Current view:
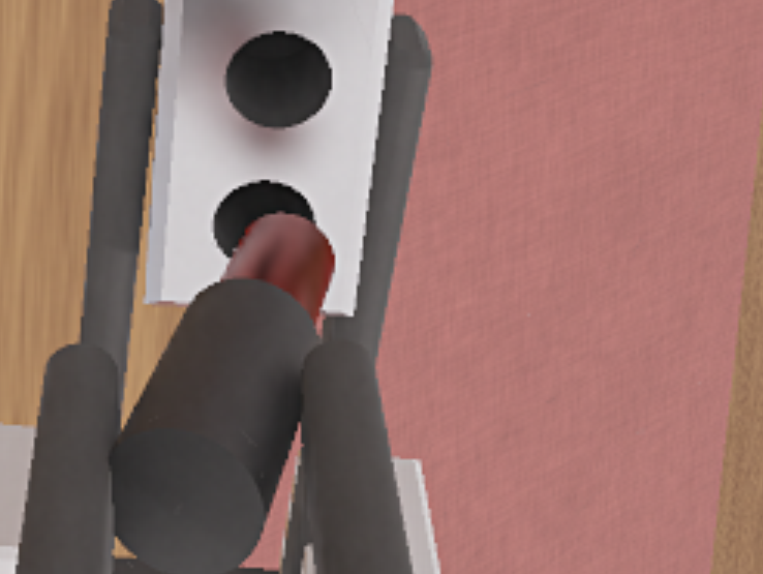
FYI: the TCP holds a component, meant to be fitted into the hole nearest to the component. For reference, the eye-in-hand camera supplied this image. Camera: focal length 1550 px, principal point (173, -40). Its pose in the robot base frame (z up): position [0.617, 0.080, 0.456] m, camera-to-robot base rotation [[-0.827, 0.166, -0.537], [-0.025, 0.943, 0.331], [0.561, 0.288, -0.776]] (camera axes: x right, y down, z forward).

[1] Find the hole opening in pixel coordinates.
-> (264, 225)
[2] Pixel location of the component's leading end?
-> (287, 256)
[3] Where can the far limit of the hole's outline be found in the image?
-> (268, 269)
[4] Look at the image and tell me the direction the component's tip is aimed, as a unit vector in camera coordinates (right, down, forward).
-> [0.26, -0.27, 0.93]
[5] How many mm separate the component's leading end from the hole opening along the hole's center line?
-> 11.7 mm
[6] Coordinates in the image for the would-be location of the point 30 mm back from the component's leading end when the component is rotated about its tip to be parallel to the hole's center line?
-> (311, 482)
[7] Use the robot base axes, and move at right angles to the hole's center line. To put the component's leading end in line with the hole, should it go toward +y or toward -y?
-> +y
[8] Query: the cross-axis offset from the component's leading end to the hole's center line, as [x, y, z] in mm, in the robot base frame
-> [1.1, 4.0, -0.9]
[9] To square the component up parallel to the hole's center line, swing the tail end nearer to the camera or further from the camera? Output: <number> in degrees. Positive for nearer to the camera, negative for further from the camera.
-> -6
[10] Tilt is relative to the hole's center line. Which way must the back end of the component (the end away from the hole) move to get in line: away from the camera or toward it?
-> Away from the camera
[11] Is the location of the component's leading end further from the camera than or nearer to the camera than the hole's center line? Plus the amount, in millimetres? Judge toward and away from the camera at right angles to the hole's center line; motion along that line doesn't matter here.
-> nearer, 3.8 mm
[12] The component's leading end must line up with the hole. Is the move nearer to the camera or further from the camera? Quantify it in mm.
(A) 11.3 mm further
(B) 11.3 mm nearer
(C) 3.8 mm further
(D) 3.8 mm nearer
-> C
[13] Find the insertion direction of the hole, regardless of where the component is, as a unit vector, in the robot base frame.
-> [-0.57, -0.04, -0.82]
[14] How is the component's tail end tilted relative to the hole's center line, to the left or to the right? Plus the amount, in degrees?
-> left, 14 degrees
